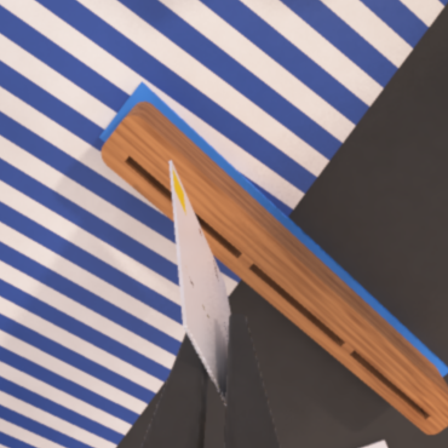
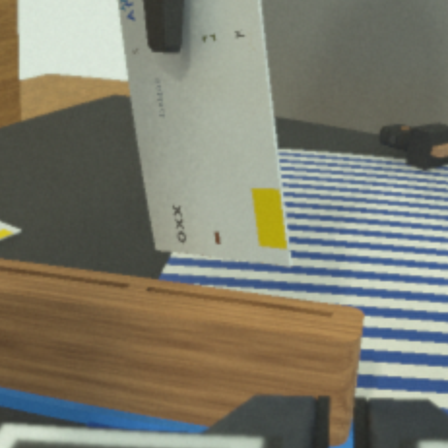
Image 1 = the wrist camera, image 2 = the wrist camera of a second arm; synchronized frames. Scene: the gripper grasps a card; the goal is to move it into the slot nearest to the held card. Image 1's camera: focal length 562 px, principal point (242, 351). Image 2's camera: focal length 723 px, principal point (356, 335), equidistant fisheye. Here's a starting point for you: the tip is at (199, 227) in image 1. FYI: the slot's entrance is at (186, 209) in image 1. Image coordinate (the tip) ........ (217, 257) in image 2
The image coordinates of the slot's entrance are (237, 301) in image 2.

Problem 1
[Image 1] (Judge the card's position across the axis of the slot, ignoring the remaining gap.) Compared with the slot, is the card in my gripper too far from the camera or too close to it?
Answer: It's too far from the camera.
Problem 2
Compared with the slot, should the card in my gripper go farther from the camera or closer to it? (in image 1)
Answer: It should go closer to the camera.
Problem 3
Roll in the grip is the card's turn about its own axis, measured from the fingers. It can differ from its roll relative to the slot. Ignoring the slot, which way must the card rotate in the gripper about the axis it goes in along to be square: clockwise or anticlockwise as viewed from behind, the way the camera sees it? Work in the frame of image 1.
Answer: clockwise
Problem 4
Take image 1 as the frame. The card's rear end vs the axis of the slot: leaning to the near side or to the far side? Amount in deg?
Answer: 10.3° to the far side
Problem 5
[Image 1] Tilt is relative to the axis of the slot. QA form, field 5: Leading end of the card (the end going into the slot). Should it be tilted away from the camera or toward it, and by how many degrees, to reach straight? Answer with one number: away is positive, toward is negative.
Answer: 10.3°
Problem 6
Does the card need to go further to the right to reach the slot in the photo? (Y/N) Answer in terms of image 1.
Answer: N
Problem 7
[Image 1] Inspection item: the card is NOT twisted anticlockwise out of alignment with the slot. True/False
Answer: True
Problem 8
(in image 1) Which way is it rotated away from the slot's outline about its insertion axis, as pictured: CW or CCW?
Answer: CW
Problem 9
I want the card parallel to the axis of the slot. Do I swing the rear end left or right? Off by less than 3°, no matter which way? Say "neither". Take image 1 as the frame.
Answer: left
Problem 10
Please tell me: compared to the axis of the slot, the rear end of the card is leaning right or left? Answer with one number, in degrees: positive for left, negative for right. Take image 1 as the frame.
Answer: -6.9
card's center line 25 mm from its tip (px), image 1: (205, 266)
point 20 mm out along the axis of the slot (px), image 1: (183, 227)
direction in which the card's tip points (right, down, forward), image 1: [-0.13, -0.67, 0.73]
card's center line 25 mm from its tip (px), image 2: (204, 170)
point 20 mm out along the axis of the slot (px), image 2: (238, 237)
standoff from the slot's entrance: 14.0 mm
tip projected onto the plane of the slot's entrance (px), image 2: (217, 301)
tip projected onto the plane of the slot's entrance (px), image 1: (200, 215)
